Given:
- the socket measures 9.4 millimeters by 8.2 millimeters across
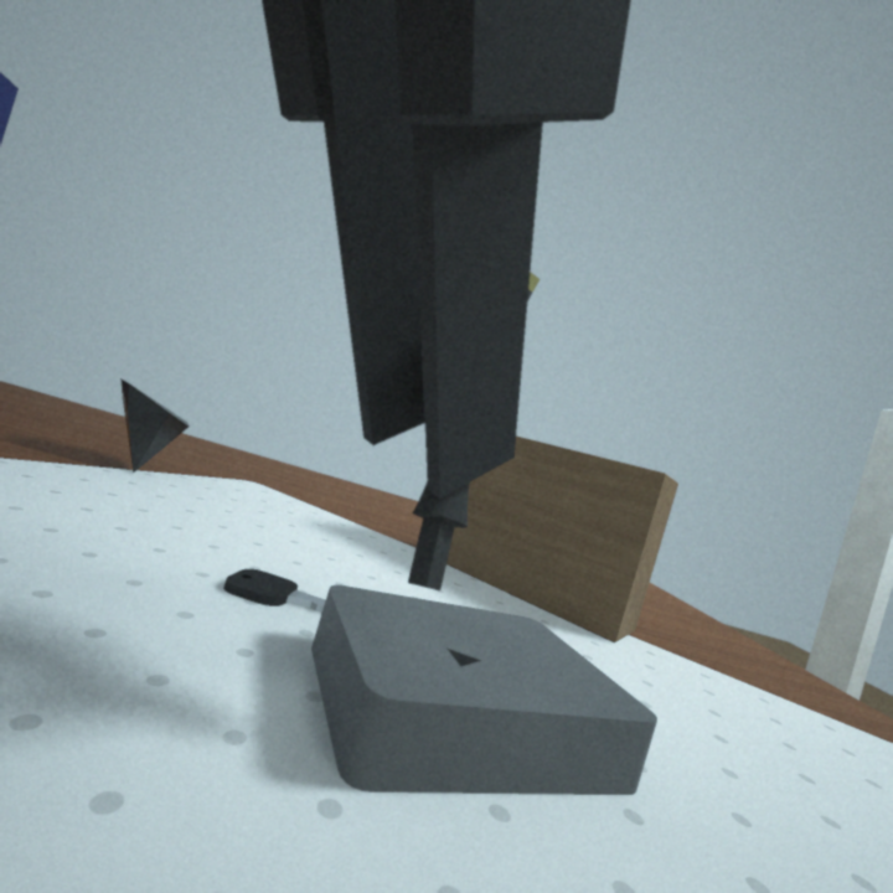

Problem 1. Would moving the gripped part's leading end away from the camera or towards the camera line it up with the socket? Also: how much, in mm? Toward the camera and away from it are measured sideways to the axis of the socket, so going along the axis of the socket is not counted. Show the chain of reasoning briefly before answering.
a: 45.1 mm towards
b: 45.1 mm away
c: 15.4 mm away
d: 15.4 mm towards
Leading end at [424, 587], socket at [462, 658]
Gap along the axis ≈ 17.7 mm
Pushed straight in, it lands at [401, 665]
Its miss has a component of 27.5 px towards the camera
Scale that way ≈ 1.79 px/mm
Offset = 27.5 / 1.79 = 15.4 mm
Final answer: c

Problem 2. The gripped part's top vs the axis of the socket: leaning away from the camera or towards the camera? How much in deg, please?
17° away

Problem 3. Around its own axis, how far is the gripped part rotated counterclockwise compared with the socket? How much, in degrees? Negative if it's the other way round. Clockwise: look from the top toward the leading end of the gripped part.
+10
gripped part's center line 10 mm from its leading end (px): [435, 541]
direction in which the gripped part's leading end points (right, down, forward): [-0.22, 0.93, -0.31]
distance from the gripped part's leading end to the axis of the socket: 20.2 mm
